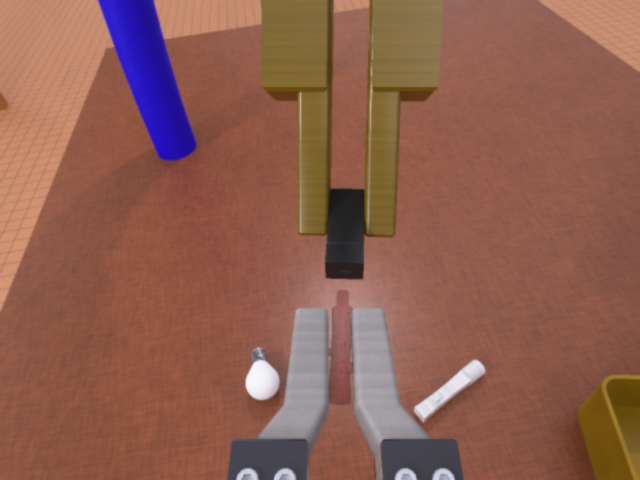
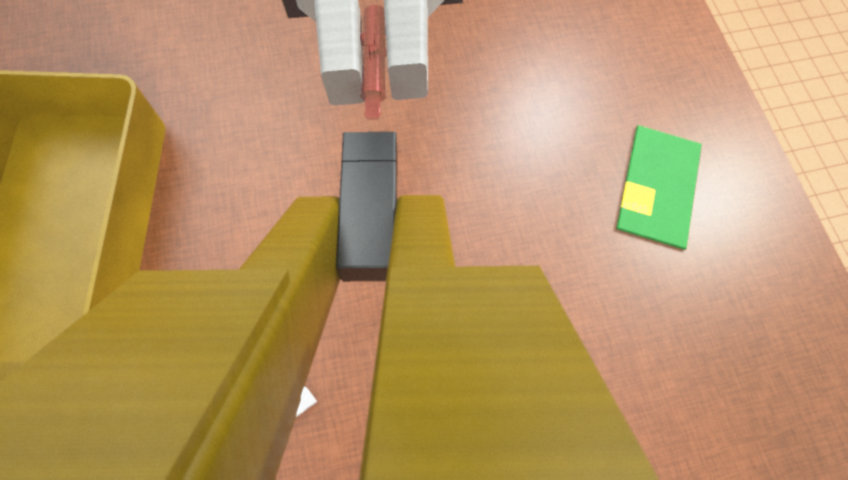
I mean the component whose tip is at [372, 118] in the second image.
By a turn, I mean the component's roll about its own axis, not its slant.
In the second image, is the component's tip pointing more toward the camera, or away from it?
toward
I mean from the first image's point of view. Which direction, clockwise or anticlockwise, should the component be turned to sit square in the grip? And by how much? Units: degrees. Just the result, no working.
2° clockwise
